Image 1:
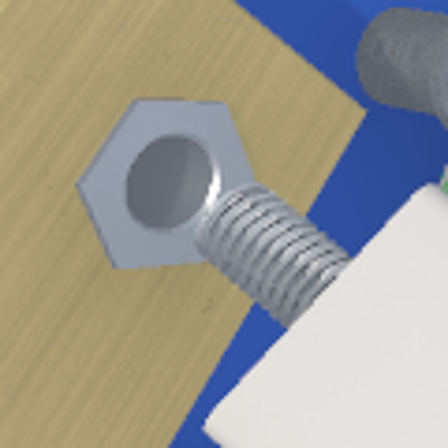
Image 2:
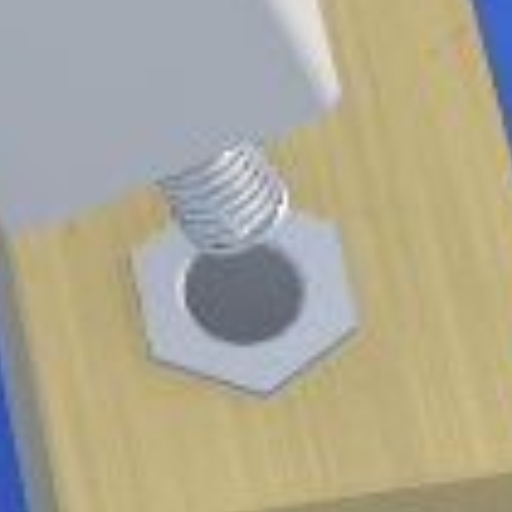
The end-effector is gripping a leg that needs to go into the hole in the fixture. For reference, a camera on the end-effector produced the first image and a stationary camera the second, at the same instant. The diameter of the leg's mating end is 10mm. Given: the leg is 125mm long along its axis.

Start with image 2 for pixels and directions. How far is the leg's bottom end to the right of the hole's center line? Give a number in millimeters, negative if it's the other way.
-1.1
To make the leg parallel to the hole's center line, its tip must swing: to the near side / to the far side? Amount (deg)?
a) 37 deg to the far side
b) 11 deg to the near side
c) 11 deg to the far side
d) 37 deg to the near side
c
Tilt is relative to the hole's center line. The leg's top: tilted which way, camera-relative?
Away from the camera.
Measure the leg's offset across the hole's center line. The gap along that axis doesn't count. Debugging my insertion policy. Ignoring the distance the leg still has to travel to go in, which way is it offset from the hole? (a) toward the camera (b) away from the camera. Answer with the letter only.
b
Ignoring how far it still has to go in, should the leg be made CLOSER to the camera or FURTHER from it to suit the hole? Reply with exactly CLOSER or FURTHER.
CLOSER
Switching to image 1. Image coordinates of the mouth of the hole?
(173, 183)
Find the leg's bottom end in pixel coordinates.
(230, 217)
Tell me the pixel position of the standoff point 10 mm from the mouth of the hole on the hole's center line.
(232, 199)
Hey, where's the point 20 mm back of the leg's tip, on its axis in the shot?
(360, 326)
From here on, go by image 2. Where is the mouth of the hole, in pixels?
(242, 288)
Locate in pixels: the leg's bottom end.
(238, 214)
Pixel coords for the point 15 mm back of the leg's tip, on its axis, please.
(174, 103)
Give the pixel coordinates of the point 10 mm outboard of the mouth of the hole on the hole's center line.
(248, 233)
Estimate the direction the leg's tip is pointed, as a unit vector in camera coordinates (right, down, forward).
[0.42, 0.60, 0.68]
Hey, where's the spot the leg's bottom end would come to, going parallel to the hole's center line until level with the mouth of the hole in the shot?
(231, 272)
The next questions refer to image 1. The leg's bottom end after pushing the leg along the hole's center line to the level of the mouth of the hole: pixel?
(169, 200)
